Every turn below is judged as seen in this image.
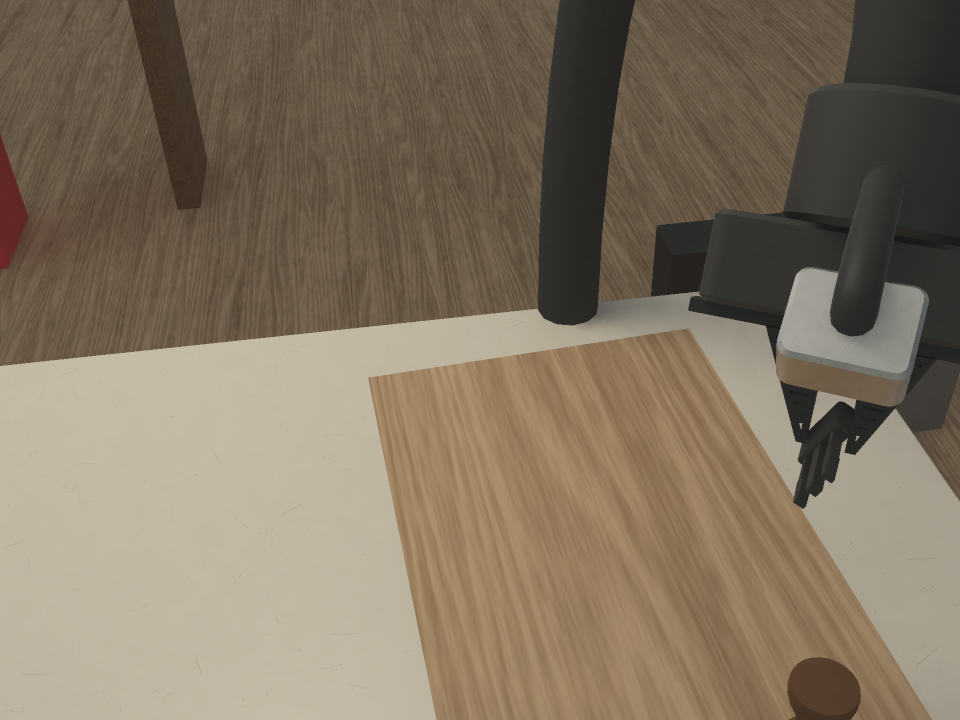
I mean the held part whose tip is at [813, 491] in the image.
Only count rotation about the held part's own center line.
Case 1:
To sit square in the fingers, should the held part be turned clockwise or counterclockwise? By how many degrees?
Counterclockwise, 27 degrees

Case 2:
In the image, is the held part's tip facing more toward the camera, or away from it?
Toward

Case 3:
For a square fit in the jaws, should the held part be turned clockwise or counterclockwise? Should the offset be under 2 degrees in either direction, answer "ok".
Counterclockwise
